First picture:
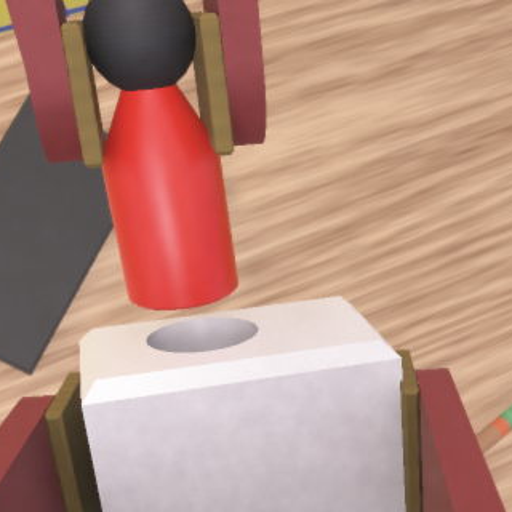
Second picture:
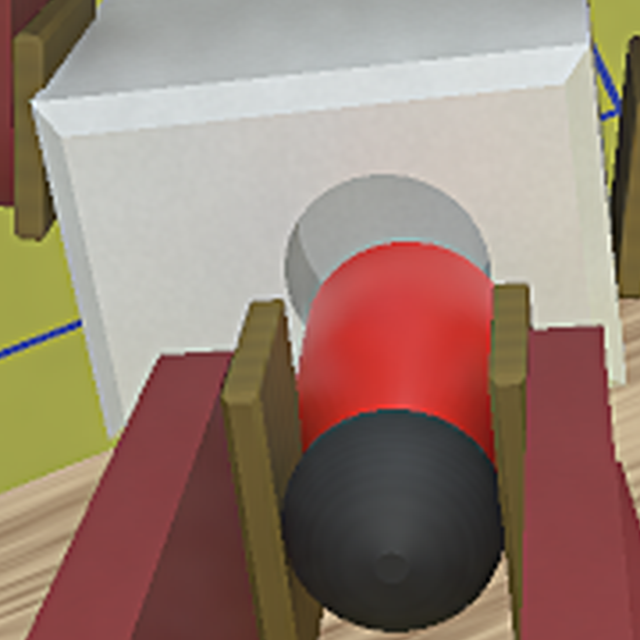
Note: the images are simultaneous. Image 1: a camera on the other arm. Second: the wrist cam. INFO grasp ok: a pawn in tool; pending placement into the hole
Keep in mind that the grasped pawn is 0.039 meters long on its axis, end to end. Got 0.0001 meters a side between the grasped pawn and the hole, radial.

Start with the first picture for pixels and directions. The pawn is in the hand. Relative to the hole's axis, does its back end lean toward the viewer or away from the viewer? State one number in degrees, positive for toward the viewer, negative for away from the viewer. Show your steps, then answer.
If it were straight, the pawn would be seen about 75° from end-on
It's seen about 73° from end-on
Its back end leans 75 - 73 = 2° toward the viewer, so its leading end points away from the viewer
=> 2
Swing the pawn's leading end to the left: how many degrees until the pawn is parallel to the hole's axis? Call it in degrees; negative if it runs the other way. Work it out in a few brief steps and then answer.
Leading end at (184, 292)
30 mm back along its center line: (143, 58)
If it were straight, that would be at (150, 57)
The difference has a component of 6.9 px to the left
At about 8.2 px/mm, that's 6.9 / 8.2 = 0.8 mm
Its back end leans asin(0.8 / 30) = 2° that way, so its leading end points to the right
=> 2
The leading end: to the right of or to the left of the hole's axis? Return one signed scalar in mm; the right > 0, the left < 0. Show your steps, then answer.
Leading end at (184, 292), hole at (202, 334)
Gap along the axis ≈ 5.1 mm
Pushed straight in, it lands at (189, 328)
Its miss has a component of 12.1 px to the left
Scale that way ≈ 7.3 px/mm
Offset = 12.1 / 7.3 = 1.7 mm
=> -1.7
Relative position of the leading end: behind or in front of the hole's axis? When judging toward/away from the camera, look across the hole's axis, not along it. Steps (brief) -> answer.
The first picture: leading end at (184, 292), hole at (202, 334)
The second picture: leading end at (410, 339), hole at (388, 273)
Let g be the gap along the axis, d the offset away from the first picture's camera, and s the offset to the right in the first picture
s ≈ -1.7 mm
In the first picture it looks 5.9 mm out along the axis: 0.96 g + 0.29 d = 5.9
In the second picture it looks 4.4 mm out along the axis: 0.35 g + 0.91 d + 0.22 s = 4.4
Solving: g = 5.2 mm, d = 3.3 mm
=> behind
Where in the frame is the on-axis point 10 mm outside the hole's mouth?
(192, 262)
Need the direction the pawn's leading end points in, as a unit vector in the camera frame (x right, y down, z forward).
[0.08, 0.87, 0.48]
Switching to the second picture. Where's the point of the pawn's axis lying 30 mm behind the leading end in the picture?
(396, 503)
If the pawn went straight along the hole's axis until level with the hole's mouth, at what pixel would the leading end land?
(413, 313)
